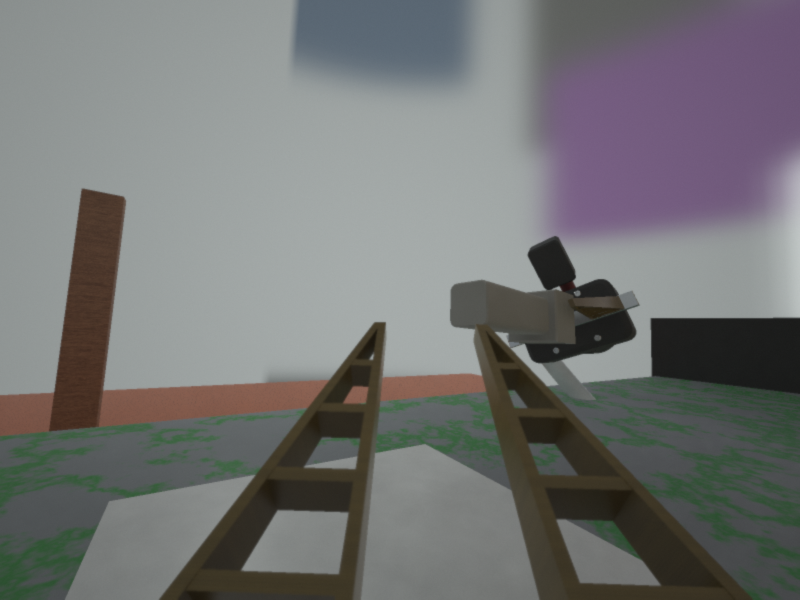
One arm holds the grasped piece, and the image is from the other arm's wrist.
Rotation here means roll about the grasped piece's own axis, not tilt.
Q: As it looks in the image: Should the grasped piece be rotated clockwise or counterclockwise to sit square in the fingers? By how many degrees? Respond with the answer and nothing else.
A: counterclockwise, 19°

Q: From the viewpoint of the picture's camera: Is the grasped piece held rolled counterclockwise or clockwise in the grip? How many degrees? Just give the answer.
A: clockwise, 19°

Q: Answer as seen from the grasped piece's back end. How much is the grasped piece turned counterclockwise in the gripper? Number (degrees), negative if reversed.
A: 19
